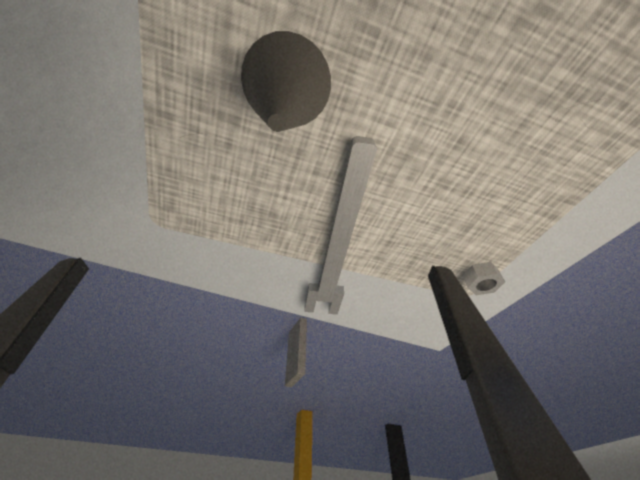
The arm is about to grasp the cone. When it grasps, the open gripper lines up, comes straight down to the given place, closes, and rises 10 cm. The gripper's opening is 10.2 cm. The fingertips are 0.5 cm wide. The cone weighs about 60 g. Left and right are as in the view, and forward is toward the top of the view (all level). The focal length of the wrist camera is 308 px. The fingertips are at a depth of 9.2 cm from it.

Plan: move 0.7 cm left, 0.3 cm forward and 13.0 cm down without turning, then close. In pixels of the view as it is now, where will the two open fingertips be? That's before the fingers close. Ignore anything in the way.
[191, 95] and [362, 101]

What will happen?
It's held firmly, and lifts cleanly.
